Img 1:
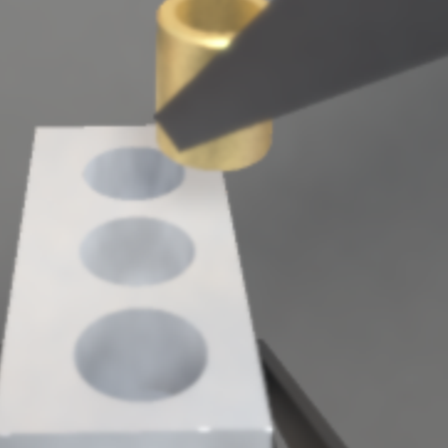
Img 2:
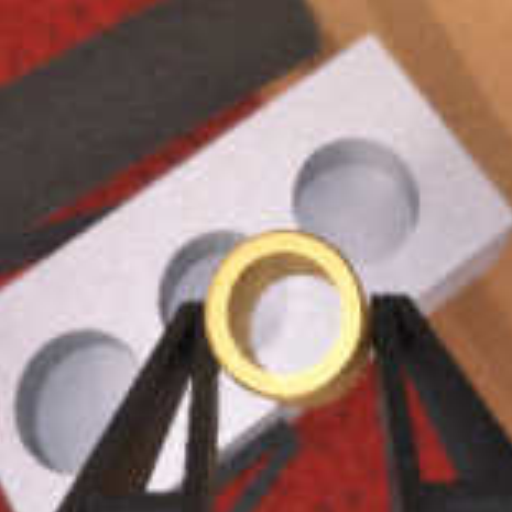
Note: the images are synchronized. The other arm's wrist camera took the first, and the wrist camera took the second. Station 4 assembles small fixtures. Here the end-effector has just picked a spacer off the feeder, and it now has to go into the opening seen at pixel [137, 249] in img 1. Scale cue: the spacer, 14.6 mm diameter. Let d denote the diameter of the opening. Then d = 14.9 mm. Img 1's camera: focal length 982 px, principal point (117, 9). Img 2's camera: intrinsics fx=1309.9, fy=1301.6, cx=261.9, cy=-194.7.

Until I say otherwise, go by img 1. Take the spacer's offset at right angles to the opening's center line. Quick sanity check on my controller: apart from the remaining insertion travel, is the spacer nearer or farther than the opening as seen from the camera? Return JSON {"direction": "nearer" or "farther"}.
{"direction": "farther"}
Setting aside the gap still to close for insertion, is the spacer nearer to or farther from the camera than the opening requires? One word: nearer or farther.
farther
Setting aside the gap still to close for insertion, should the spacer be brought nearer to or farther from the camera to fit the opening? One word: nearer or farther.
nearer
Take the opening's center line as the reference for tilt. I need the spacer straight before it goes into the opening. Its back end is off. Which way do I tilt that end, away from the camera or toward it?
Away from the camera.
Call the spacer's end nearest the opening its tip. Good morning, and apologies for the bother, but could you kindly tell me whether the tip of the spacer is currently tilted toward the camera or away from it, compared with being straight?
Away
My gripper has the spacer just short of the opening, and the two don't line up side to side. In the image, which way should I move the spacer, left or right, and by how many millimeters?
Left, 9.6 mm
